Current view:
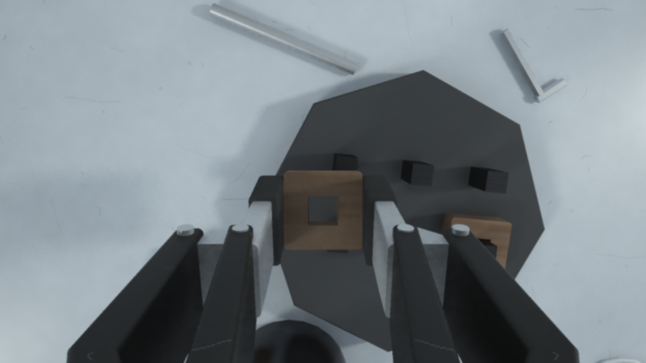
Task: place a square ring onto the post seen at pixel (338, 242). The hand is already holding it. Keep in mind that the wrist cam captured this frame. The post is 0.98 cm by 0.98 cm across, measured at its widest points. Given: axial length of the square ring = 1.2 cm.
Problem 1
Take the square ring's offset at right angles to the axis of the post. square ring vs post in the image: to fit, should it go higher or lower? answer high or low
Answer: low
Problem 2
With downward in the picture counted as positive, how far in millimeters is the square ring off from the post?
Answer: -21 mm
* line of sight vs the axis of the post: 16°
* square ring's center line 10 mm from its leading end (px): (323, 210)
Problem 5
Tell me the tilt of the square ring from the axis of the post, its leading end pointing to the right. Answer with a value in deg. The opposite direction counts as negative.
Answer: +2
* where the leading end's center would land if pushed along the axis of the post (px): (321, 198)
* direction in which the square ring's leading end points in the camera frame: [0.00, -0.05, 1.00]
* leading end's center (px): (322, 207)
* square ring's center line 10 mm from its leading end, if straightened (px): (323, 212)
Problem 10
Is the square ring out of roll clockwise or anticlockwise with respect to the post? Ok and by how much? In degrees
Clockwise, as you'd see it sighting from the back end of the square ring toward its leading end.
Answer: anticlockwise, 6°
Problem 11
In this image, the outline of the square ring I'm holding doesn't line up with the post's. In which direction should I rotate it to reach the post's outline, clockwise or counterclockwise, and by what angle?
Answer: Clockwise, 6°.
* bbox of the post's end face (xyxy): [326, 231, 350, 253]
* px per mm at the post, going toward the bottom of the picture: 2.1
